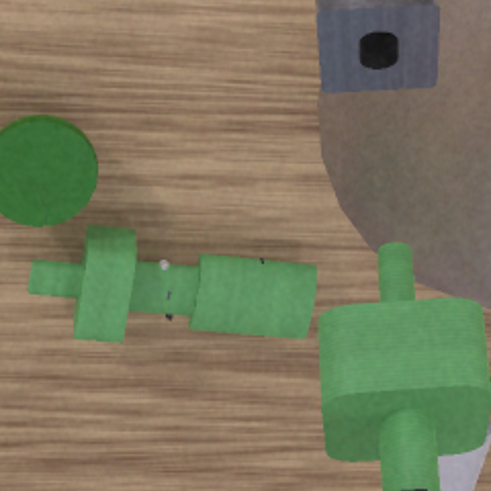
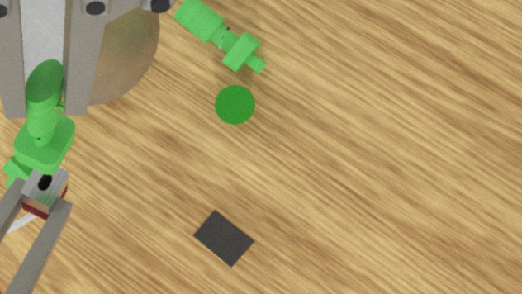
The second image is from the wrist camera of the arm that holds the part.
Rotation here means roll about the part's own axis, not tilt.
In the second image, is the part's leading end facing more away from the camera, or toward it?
away

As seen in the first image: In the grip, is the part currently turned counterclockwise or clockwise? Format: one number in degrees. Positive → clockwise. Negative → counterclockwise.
30.9

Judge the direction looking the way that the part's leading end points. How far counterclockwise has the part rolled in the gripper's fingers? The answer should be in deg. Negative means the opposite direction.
-30.9
